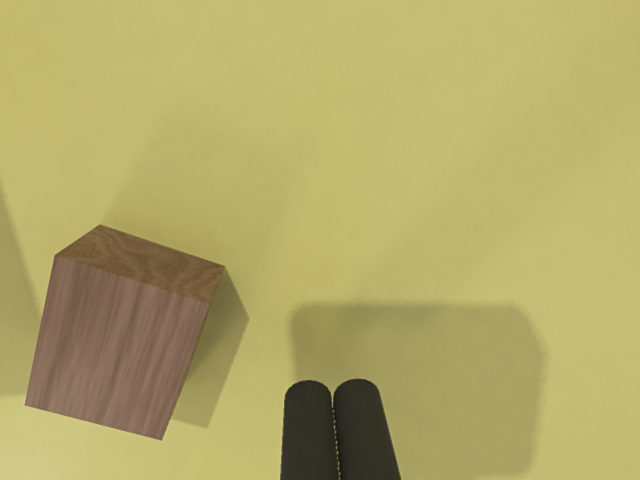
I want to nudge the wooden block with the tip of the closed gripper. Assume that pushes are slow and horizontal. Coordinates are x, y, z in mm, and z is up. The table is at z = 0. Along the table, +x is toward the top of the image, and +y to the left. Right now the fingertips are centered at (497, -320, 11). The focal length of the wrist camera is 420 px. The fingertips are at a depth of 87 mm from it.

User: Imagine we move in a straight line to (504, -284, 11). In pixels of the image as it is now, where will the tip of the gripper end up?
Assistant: (151, 379)

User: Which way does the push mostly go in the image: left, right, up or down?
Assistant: left

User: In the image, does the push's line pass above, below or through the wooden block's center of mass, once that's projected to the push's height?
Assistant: Below it

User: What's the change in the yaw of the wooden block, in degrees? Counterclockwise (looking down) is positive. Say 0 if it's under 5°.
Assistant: -34
